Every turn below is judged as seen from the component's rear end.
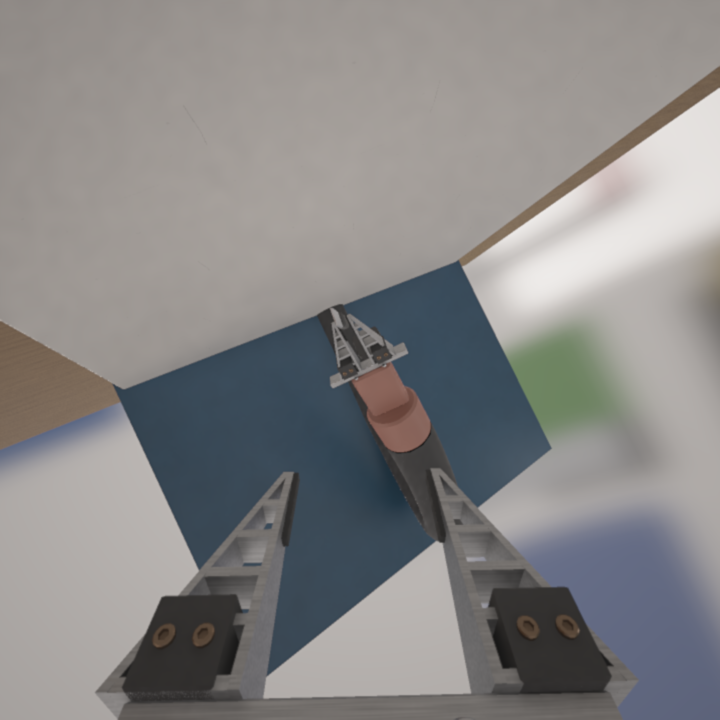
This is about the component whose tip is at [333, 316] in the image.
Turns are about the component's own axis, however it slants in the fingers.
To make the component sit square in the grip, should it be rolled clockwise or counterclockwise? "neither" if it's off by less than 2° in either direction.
Clockwise

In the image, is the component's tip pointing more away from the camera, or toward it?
Toward
